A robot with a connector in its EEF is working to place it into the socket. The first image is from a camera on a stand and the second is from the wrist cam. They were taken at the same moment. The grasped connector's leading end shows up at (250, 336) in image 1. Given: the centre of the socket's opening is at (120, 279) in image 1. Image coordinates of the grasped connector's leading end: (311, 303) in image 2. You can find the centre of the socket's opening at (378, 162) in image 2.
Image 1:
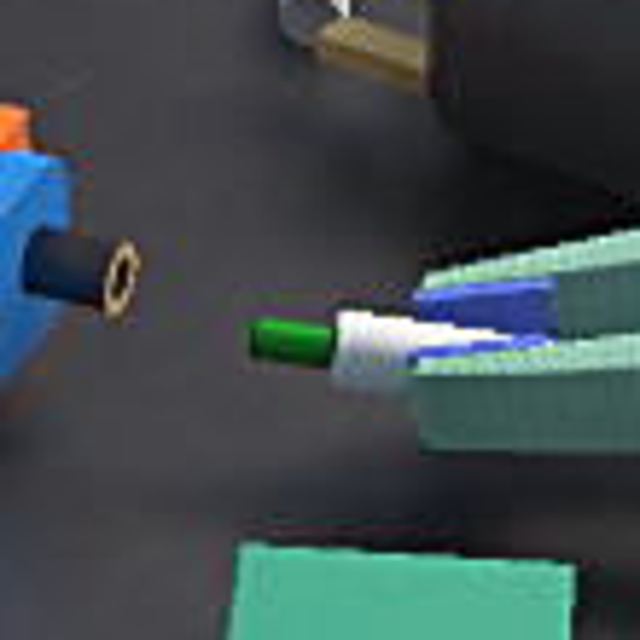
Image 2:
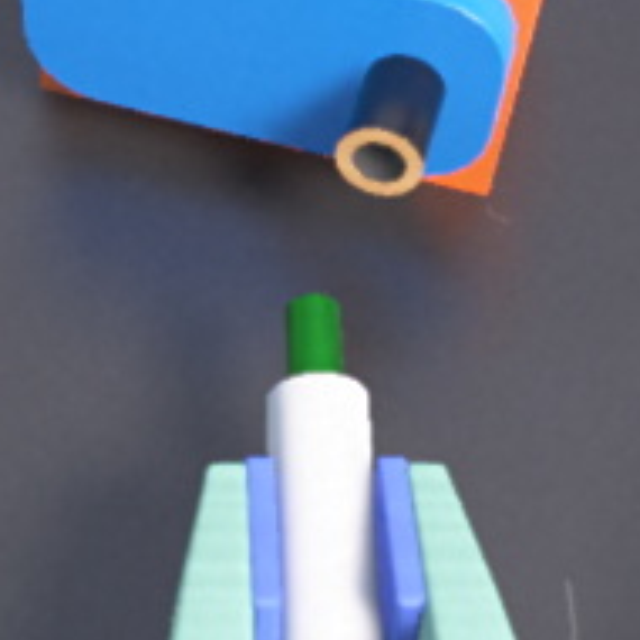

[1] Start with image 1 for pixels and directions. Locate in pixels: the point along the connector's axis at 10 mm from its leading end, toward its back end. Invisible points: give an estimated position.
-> (328, 348)
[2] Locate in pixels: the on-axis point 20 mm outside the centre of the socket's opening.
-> (265, 315)
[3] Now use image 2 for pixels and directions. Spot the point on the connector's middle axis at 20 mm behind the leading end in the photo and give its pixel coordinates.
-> (320, 483)
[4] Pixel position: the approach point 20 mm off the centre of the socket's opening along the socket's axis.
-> (331, 303)
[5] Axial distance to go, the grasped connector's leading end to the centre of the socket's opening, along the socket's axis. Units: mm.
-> 19 mm
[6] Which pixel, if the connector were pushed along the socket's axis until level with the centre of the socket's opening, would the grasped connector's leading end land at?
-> (357, 172)
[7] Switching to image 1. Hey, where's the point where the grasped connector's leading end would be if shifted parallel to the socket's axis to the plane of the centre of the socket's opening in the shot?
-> (113, 302)
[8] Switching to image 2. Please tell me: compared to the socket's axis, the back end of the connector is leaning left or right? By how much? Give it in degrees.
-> 18° right
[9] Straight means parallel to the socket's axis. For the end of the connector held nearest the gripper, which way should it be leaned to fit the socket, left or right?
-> left
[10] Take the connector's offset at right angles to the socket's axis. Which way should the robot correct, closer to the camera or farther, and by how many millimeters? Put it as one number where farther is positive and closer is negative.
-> -2 mm
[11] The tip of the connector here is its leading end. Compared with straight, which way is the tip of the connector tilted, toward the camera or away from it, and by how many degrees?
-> Toward the camera, 4°
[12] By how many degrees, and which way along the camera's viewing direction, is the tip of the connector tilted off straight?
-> 4° toward the camera
